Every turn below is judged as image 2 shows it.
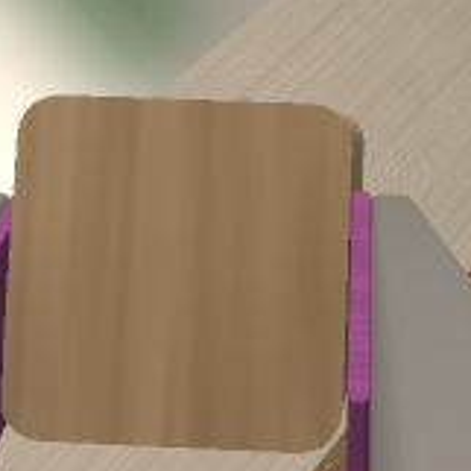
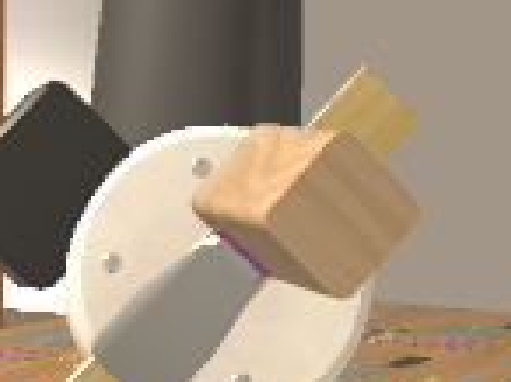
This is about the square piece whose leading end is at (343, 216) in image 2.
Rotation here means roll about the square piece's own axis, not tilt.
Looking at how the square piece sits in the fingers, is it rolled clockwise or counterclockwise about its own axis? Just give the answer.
counterclockwise
